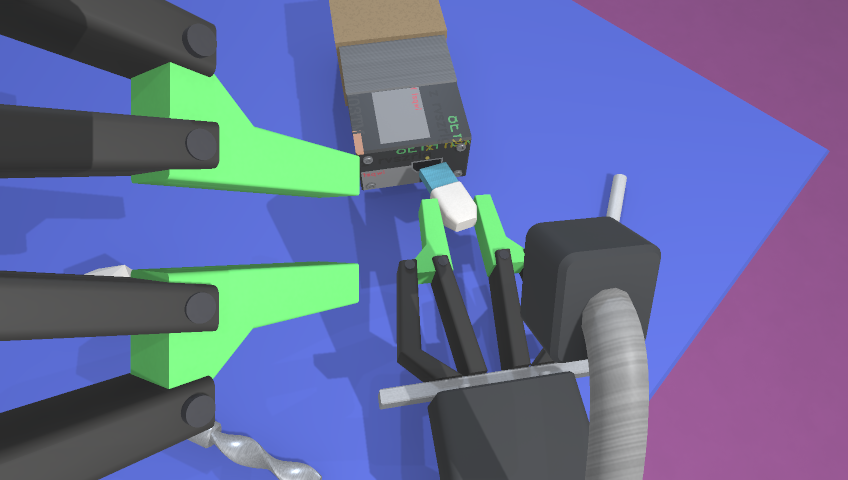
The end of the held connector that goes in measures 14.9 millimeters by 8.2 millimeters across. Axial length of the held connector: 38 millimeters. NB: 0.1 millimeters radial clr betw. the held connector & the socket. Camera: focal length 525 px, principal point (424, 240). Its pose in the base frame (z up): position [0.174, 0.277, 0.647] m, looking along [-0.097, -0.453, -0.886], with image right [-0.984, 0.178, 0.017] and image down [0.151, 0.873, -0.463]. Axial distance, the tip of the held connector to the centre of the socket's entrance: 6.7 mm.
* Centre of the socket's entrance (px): (427, 165)
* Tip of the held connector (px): (431, 170)
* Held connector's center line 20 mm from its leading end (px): (449, 198)
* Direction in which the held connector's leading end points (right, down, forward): [-0.43, -0.75, 0.50]
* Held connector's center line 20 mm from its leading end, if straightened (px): (439, 203)
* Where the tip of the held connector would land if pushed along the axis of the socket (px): (429, 160)
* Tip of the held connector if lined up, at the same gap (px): (429, 175)
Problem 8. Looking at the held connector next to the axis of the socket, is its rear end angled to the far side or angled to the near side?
Near side
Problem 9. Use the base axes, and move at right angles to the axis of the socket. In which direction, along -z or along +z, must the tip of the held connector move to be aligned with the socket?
-z
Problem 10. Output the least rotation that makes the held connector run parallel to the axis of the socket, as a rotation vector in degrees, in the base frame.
[-6, 0, -15]
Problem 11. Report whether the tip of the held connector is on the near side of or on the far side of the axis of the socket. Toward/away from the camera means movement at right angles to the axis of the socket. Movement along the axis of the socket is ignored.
Near side
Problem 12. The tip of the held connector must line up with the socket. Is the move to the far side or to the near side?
Far side
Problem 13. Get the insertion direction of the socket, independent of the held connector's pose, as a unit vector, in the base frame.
[0.00, -1.00, 0.00]
